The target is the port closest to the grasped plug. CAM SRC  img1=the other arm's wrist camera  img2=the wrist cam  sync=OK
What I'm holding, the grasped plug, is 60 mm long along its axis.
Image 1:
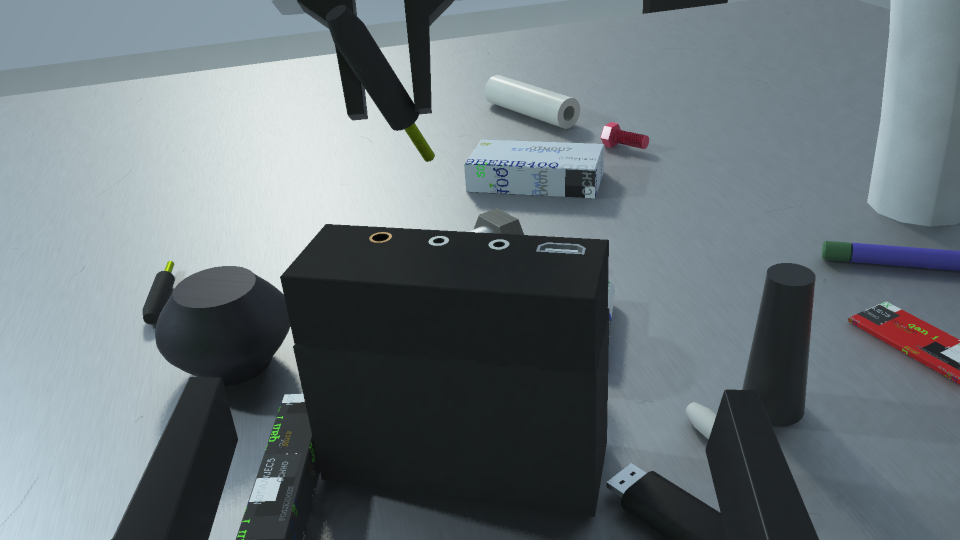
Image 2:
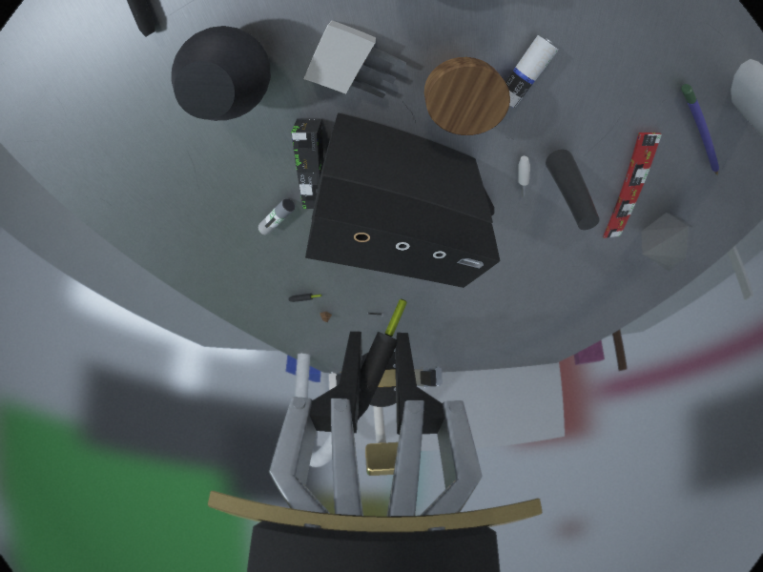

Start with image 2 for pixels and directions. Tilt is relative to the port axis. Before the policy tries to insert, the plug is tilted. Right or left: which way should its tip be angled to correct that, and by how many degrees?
Left, 23.7 degrees

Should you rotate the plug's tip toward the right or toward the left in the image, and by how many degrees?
Toward the left, 23.7°

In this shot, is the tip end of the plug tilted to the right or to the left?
It's tilted to the right.

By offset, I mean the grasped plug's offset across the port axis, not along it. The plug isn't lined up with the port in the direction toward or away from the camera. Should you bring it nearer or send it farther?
Farther

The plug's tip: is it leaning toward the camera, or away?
toward
